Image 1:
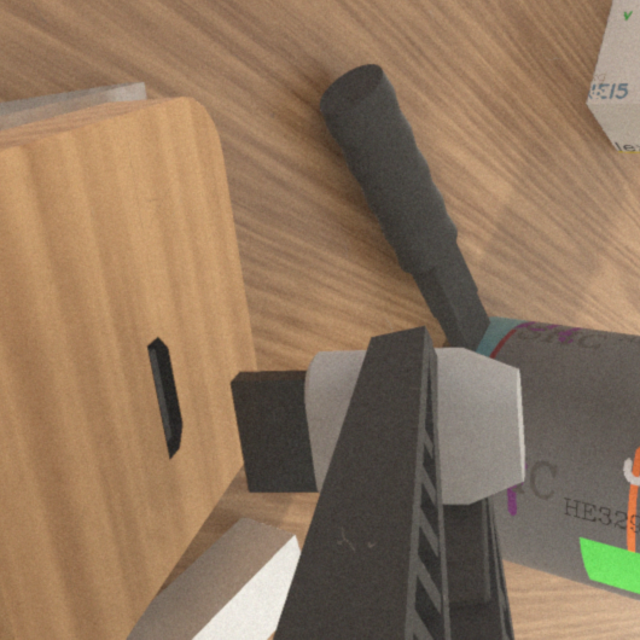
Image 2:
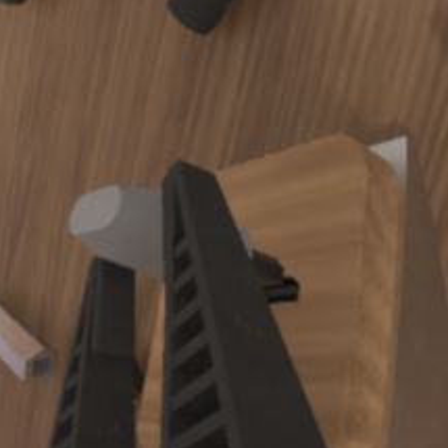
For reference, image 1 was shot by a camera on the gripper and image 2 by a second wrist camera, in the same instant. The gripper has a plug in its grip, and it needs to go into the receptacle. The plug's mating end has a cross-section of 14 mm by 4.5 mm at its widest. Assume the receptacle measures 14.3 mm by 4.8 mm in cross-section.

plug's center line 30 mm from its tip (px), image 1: [505, 425]
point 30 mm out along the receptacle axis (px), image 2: [134, 239]
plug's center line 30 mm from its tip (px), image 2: [104, 214]
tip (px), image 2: [253, 275]
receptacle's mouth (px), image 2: [269, 291]
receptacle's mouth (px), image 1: [167, 395]
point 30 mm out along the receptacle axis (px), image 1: [423, 390]
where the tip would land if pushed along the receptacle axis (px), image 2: [288, 288]
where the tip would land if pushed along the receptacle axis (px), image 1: [174, 430]
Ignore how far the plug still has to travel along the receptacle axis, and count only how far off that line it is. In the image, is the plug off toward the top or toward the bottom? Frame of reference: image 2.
Top
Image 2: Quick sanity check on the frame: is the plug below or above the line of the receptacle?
Above
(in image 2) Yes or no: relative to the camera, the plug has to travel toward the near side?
No
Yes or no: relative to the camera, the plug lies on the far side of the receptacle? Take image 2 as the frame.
No
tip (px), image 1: [245, 429]
